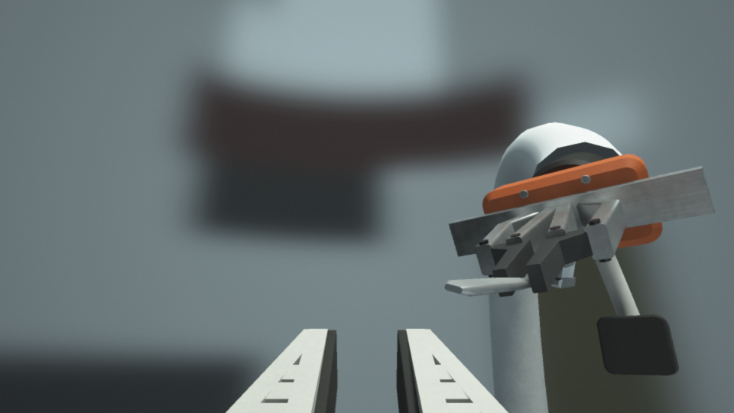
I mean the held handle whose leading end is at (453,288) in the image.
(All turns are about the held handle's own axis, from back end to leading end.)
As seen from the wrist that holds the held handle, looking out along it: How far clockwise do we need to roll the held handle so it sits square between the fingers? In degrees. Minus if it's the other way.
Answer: 20.0
